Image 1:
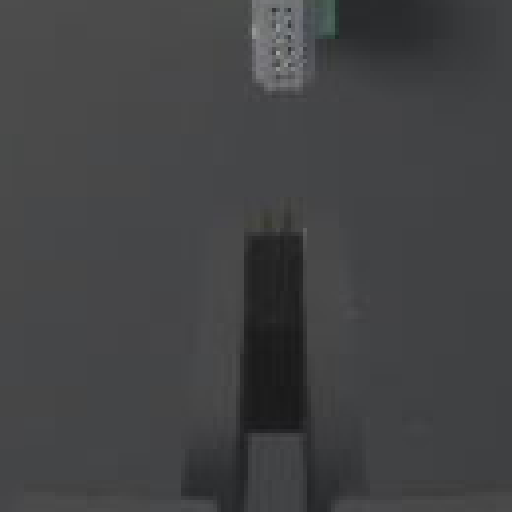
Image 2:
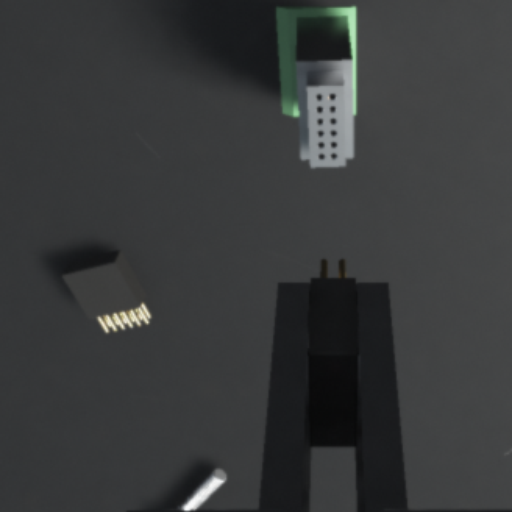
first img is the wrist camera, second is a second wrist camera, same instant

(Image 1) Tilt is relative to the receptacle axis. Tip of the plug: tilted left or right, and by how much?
Left by 1.8°

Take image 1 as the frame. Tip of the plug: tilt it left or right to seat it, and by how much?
Right by 1.8°

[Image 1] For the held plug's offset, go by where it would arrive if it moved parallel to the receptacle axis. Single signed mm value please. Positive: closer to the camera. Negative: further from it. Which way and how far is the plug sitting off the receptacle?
-2.1

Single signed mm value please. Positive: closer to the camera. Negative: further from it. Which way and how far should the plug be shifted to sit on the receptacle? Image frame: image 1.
2.1

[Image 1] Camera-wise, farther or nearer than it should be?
Farther
